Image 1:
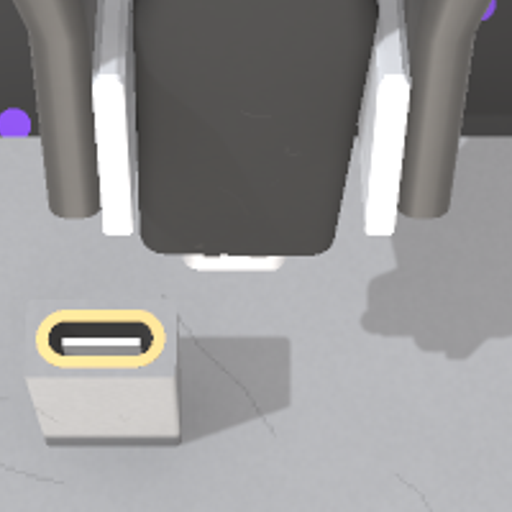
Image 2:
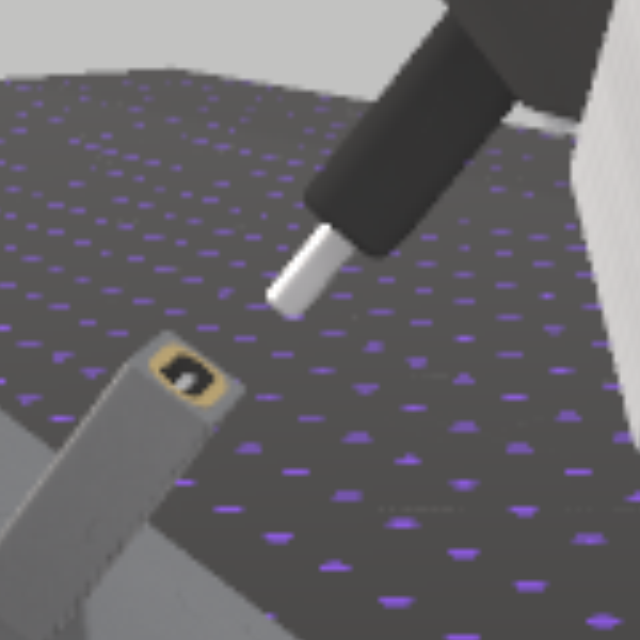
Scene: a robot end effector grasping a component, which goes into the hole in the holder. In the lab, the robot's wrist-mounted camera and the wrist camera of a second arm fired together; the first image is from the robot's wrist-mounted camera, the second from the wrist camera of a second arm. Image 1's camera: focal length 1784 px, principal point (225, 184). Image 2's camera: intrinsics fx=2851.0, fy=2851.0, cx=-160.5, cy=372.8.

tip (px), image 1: (234, 256)
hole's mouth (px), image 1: (100, 338)
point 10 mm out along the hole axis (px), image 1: (92, 296)
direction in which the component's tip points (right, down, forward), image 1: [-0.03, 0.45, 0.89]
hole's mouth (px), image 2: (188, 375)
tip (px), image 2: (288, 298)
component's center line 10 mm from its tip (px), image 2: (385, 178)
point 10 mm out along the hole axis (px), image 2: (273, 262)
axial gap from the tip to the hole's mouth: 11 mm
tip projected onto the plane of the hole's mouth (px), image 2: (187, 433)
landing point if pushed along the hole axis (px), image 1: (233, 307)
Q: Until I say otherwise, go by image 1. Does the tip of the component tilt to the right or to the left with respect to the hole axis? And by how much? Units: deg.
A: 2° left
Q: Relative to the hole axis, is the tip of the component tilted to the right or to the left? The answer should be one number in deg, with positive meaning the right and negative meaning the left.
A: -2
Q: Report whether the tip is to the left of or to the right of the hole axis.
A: right
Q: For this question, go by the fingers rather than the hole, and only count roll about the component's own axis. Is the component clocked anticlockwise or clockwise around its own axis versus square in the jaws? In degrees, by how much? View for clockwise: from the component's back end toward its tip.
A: 0°
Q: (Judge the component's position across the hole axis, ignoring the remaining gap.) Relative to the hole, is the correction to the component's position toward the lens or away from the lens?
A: Toward the lens
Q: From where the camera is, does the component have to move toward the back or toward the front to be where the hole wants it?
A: front
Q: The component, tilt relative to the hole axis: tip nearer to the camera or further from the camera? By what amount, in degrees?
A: 2° nearer
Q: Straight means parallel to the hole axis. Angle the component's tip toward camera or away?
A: away
